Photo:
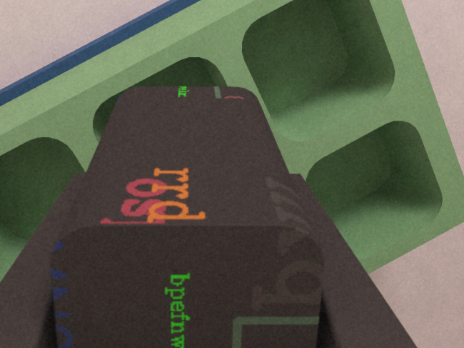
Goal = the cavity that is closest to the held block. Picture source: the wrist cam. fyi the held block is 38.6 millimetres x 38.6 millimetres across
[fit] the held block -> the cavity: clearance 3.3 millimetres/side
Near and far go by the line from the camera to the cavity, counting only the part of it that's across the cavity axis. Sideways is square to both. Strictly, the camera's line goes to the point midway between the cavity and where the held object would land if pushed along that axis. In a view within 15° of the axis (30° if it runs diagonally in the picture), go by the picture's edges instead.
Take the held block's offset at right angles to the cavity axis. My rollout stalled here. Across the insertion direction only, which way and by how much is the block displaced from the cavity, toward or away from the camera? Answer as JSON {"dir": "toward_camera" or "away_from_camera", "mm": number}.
{"dir": "toward_camera", "mm": 5}

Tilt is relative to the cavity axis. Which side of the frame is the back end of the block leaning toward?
Left

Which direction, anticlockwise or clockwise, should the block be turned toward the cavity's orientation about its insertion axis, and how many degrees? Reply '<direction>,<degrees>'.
anticlockwise,26.7
